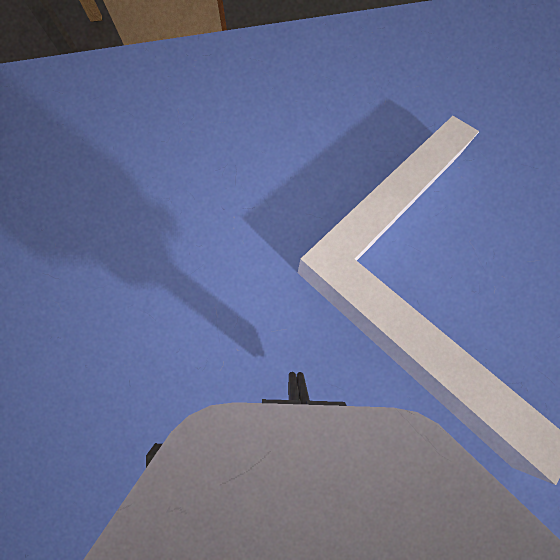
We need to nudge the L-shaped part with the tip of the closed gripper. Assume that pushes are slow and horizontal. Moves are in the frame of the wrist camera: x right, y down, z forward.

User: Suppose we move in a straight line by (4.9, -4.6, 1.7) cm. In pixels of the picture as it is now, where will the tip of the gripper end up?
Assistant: (377, 291)

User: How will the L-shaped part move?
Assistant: It slides along with almost no turn.

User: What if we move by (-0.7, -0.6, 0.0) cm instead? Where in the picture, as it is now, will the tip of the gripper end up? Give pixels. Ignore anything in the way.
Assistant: (281, 370)

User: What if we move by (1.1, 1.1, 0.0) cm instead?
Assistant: (317, 403)

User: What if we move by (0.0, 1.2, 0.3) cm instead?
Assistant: (295, 403)
